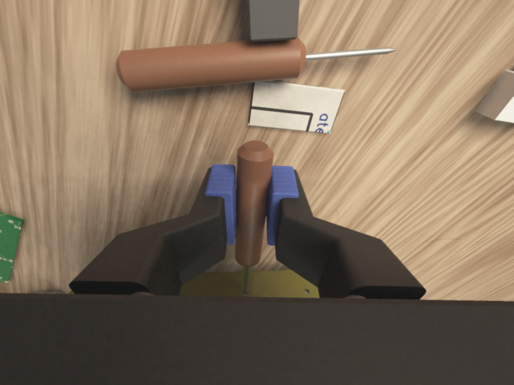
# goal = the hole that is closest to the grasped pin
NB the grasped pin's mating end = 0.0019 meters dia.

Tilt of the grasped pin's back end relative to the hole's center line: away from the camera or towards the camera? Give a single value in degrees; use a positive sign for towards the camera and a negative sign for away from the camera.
0

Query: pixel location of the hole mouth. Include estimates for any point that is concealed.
(244, 293)

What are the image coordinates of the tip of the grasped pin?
(245, 293)

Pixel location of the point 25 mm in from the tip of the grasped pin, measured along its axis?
(247, 263)

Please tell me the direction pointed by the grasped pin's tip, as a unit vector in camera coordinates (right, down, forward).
[-0.07, 0.78, 0.63]

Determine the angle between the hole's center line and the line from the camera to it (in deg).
29

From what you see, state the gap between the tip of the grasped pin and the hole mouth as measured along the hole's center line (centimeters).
0.0

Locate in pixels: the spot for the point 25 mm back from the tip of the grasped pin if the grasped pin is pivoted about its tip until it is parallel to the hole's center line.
(247, 263)

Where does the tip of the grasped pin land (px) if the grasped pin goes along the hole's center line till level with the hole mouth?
(245, 293)
